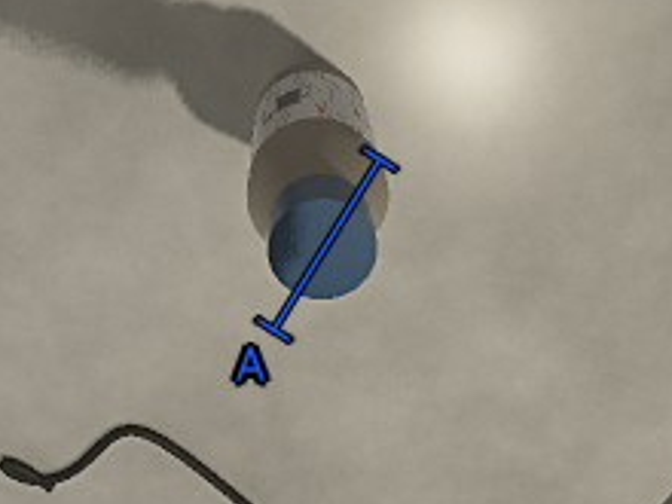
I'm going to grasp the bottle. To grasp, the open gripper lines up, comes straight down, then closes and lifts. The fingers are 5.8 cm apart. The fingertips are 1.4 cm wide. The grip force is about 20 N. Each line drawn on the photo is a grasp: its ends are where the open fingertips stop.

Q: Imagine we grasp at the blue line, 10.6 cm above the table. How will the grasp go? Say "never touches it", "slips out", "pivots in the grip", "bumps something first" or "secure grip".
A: secure grip
